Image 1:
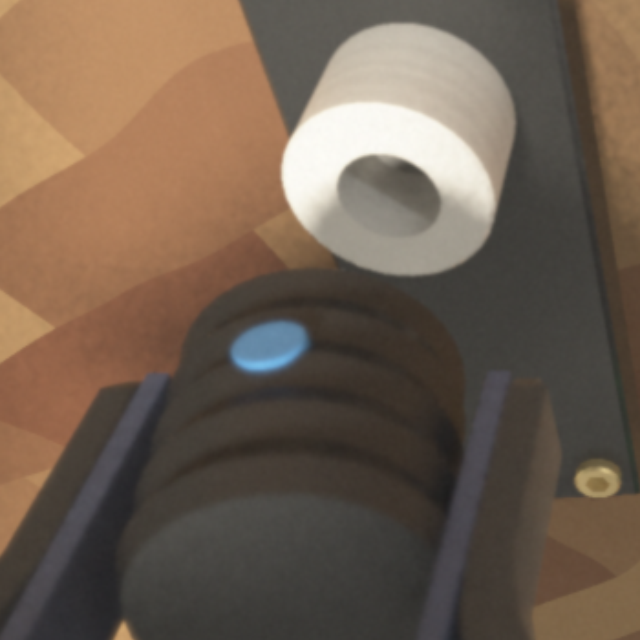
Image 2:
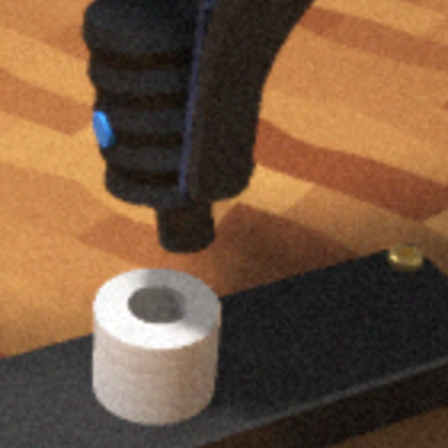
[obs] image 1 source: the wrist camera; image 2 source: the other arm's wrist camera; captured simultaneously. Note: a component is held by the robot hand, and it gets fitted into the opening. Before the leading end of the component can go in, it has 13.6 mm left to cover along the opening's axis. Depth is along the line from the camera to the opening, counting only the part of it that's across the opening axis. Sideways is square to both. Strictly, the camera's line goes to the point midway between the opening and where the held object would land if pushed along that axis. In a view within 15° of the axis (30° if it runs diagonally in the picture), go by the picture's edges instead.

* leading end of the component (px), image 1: (338, 307)
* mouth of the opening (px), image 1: (389, 196)
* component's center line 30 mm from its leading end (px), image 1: (305, 531)
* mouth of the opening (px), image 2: (158, 304)
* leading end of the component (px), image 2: (187, 240)
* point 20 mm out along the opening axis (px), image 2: (164, 200)
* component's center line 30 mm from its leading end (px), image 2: (165, 55)
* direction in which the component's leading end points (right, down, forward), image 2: [0.12, 0.86, 0.49]
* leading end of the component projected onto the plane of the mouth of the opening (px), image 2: (182, 309)
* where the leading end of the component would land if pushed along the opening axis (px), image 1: (370, 222)

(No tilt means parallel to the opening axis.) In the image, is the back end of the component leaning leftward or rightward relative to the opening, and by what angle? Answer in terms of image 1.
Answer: Rightward, 6°

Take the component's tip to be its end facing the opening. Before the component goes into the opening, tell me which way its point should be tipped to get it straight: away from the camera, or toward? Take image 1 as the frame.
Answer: Toward

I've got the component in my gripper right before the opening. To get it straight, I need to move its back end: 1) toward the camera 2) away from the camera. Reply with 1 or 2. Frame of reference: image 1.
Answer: 2

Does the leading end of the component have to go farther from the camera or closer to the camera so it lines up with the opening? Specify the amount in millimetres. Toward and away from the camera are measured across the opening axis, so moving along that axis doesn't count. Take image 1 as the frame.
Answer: closer, 3.9 mm

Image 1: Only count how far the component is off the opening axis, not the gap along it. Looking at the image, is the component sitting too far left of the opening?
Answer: Yes

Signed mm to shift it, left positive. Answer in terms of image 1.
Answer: -0.8 mm
